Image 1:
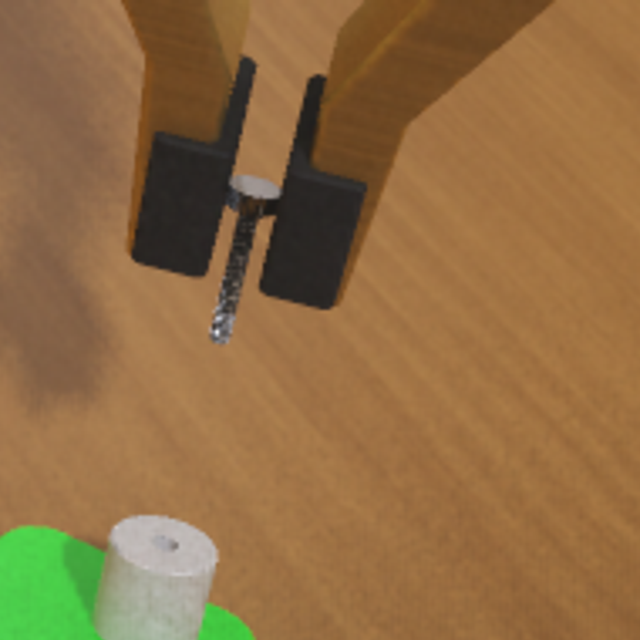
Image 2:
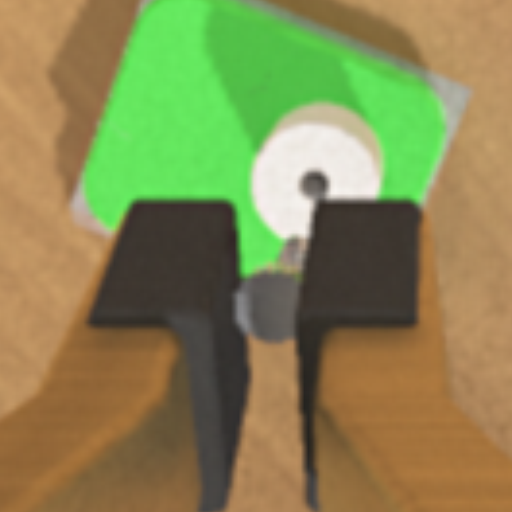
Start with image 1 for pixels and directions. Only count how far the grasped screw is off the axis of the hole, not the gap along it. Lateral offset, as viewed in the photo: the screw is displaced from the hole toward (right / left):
Right
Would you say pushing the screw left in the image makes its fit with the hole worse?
No
